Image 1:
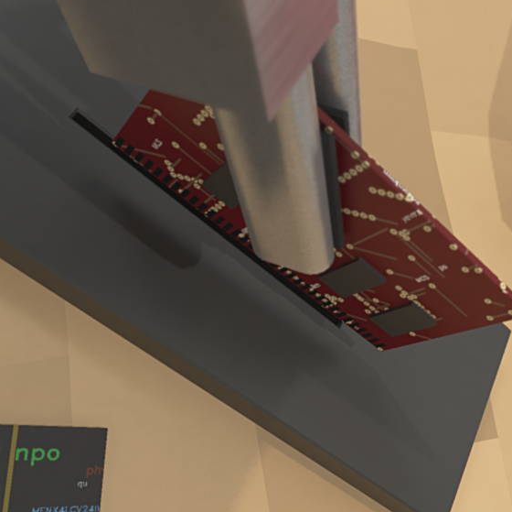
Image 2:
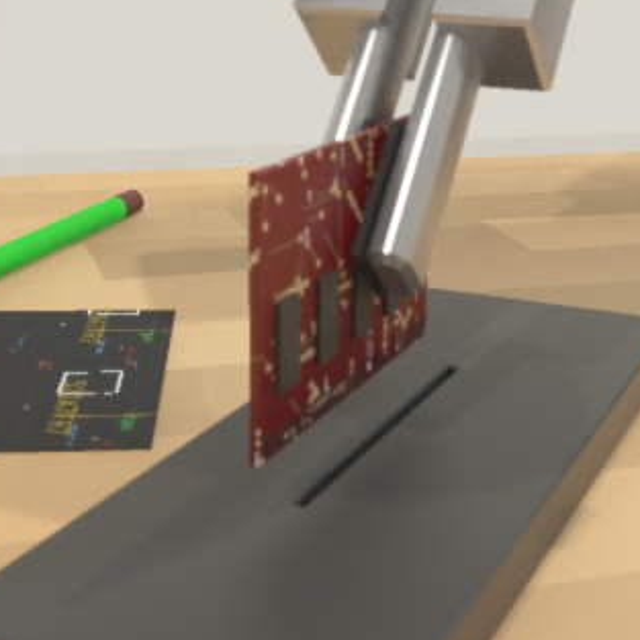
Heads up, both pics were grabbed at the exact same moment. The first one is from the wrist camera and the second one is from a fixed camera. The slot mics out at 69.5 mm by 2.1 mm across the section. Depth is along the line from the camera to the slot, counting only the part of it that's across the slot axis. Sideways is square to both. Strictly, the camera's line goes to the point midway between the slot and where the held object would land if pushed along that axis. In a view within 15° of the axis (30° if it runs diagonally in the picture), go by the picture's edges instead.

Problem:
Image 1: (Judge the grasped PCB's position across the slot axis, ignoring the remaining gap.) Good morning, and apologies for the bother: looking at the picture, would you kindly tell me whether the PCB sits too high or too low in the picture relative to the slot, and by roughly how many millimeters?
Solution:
Too low, by 8.6 mm
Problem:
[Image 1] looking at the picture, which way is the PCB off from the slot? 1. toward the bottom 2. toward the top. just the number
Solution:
1
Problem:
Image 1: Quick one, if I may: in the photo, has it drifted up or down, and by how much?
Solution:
Down, 8.6 mm
